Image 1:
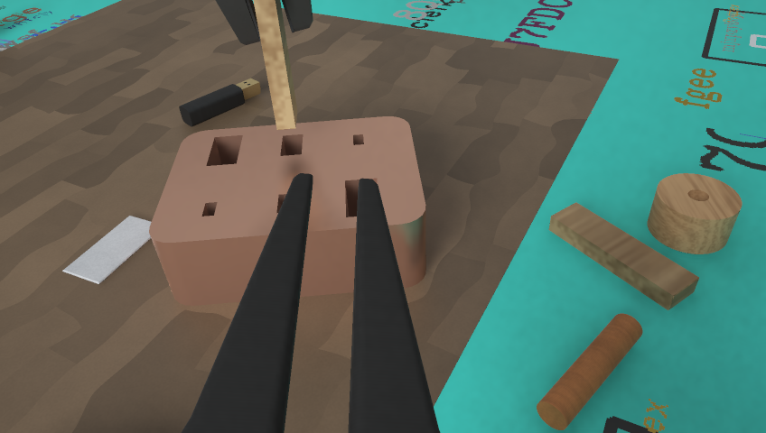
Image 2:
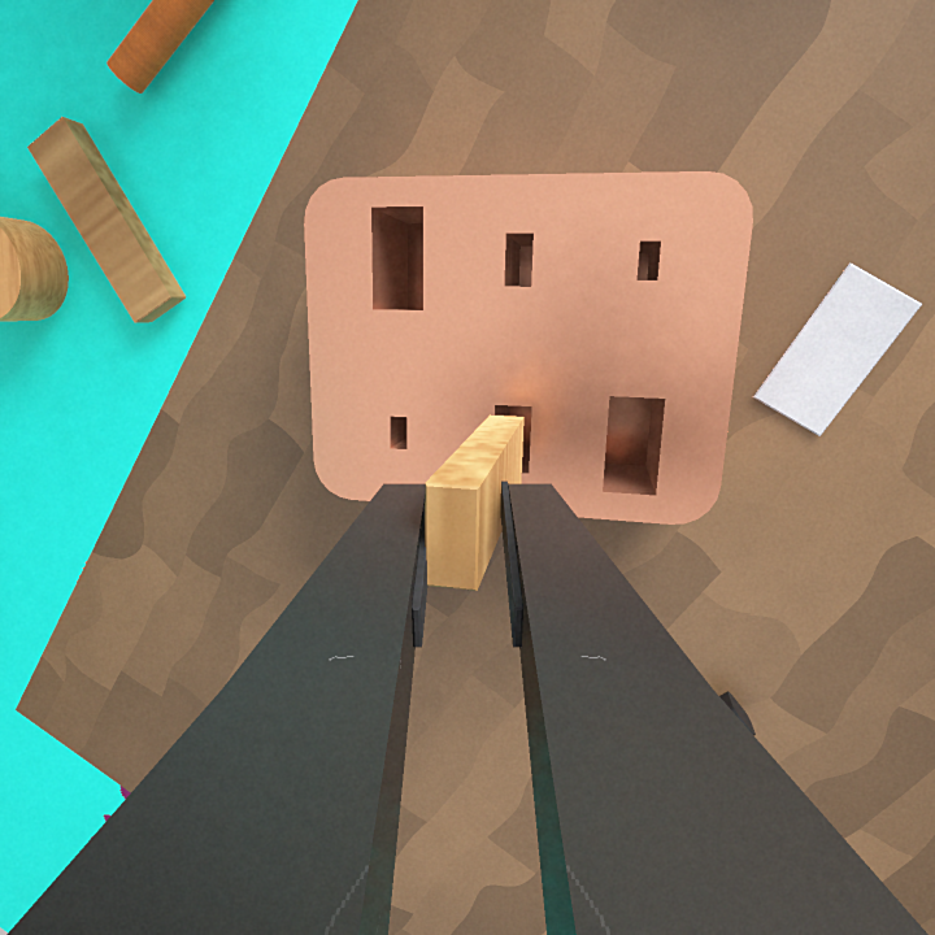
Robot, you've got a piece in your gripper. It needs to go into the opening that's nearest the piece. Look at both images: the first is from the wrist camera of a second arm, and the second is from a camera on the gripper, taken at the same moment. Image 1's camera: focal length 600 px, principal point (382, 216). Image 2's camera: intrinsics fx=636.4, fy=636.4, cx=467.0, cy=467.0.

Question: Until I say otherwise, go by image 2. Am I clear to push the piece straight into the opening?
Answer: Yes. It's lined up and straight, so push it straight in.
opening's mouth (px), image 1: (291, 144)
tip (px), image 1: (287, 120)
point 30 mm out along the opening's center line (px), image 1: (280, 74)
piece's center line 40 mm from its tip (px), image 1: (270, 18)
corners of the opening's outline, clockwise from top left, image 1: (282, 135), (303, 134), (301, 154), (280, 156)
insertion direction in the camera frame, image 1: [0.05, 0.78, 0.62]
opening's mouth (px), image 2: (512, 439)
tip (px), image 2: (505, 449)
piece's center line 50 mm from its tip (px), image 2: (456, 529)
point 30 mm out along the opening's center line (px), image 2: (491, 471)
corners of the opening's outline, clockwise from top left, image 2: (494, 404), (531, 406), (528, 473), (492, 471)
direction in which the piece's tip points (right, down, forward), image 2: [0.19, -0.24, 0.95]
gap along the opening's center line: 11.0 mm
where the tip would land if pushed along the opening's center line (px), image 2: (512, 438)
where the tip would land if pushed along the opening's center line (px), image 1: (291, 145)
